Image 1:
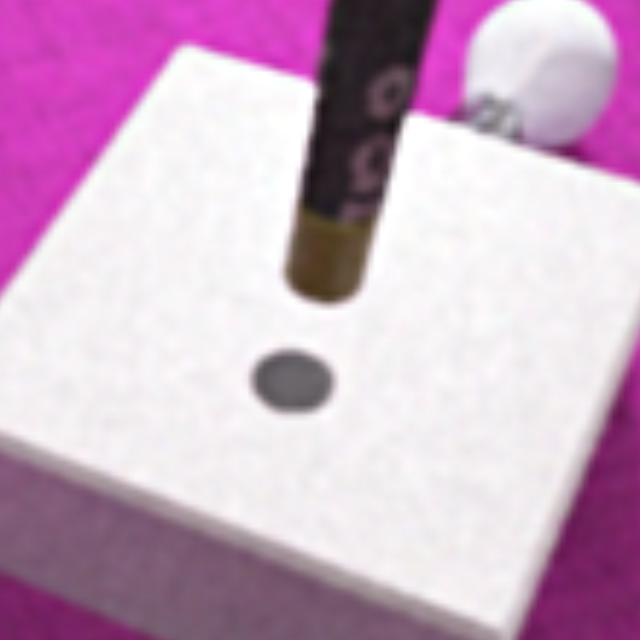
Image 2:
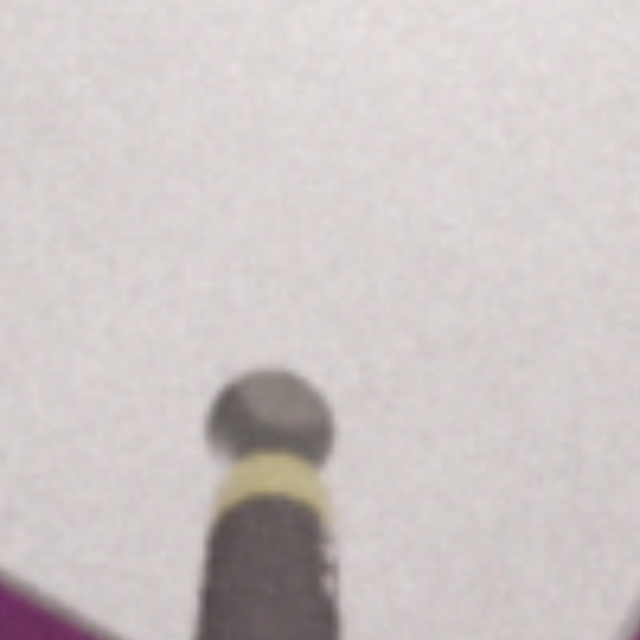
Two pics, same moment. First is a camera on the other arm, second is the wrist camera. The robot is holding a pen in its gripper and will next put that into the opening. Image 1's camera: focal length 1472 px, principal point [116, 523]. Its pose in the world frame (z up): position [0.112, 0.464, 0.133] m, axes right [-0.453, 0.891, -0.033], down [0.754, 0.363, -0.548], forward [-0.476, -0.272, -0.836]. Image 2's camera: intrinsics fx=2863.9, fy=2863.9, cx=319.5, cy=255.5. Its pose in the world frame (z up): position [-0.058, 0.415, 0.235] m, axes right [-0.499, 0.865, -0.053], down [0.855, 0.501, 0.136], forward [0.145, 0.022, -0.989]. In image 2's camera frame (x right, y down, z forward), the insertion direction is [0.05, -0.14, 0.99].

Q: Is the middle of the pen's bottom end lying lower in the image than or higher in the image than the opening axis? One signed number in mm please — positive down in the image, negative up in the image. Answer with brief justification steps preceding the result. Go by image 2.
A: Leading end at [272, 512], opening at [269, 431]
Gap along the axis ≈ 21.9 mm
Pushed straight in, it lands at [289, 458]
Its miss has a component of 25.9 px down in the image
Scale that way ≈ 10.82 px/mm
Offset = 25.9 / 10.82 = 2.4 mm
=> +2.4

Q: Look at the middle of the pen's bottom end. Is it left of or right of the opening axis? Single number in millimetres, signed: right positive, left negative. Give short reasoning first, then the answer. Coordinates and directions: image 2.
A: Leading end at [272, 512], opening at [269, 431]
Gap along the axis ≈ 21.9 mm
Pushed straight in, it lands at [289, 458]
Its miss has a component of 19.1 px right
Scale that way ≈ 11.0 px/mm
Offset = 19.1 / 11.0 = 1.7 mm
=> +1.7

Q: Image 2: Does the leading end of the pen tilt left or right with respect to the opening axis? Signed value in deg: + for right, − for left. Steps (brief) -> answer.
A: Leading end at [272, 512]
30 mm back along its center line: [268, 611]
If it were straight, that would be at [243, 604]
The difference has a component of 25.3 px right
At about 13.69 px/mm, that's 25.3 / 13.69 = 1.8 mm
Its tail end leans asin(1.8 / 30) = 3° that way, so its leading end points left
=> -3
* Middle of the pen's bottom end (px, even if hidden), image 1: [322, 279]
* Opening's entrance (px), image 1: [292, 381]
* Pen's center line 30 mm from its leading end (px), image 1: [366, 78]
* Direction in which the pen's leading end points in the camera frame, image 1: [-0.03, 0.54, 0.84]
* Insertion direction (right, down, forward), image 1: [0.03, 0.55, 0.84]
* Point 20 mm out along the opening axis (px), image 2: [253, 478]
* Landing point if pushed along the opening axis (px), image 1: [308, 394]

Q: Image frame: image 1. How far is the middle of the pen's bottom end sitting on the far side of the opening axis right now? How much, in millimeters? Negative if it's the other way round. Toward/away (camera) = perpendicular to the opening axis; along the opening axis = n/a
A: -2.0

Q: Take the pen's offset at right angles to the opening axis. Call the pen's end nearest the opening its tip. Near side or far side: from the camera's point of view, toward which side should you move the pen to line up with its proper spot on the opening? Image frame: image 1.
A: Far side

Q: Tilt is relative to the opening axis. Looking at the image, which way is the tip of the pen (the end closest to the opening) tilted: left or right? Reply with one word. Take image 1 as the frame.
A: left

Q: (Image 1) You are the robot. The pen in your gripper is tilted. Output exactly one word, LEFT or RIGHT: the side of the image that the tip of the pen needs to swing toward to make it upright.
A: RIGHT
